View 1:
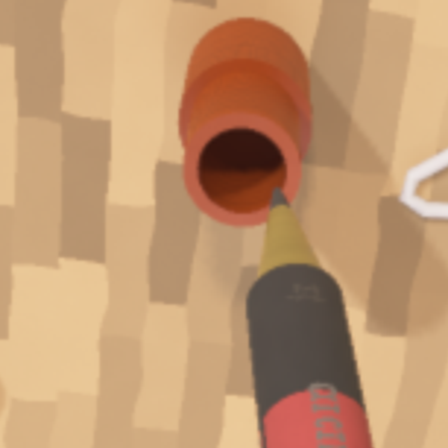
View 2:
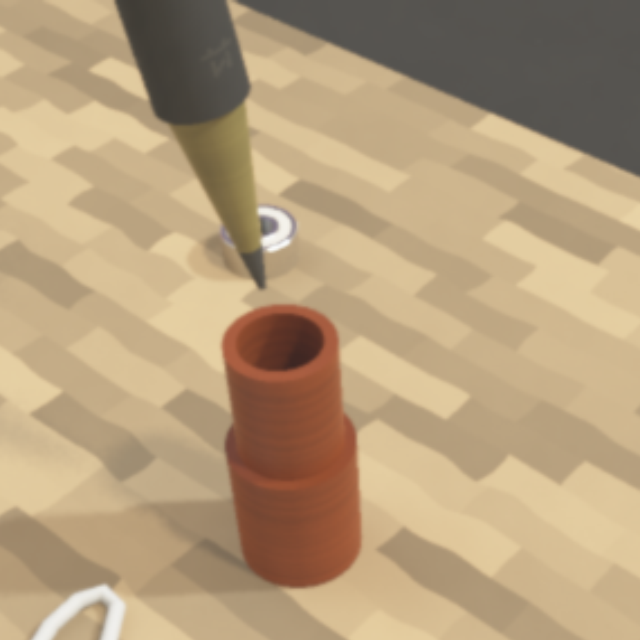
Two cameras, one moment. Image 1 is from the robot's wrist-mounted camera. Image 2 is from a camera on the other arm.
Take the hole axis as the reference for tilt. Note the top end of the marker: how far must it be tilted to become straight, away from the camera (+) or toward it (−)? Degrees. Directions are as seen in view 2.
-2.1°
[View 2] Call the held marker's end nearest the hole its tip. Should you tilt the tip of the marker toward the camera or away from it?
away
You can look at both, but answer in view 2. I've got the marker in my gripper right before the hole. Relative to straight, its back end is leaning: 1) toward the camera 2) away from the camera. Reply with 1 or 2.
2
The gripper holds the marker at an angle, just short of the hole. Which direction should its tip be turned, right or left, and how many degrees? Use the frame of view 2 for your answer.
Left, 9.1 degrees
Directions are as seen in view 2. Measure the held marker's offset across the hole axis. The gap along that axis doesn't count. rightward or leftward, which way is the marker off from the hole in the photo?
leftward
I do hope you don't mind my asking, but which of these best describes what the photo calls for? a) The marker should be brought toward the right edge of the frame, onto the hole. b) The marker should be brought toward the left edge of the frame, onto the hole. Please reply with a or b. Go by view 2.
a
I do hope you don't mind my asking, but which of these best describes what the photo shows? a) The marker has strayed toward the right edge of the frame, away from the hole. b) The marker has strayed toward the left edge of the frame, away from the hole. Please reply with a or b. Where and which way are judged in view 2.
b
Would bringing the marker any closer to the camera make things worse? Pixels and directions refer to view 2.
Yes
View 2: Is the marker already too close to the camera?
Yes
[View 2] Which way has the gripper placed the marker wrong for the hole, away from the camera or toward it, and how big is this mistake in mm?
Toward the camera, 5.6 mm.
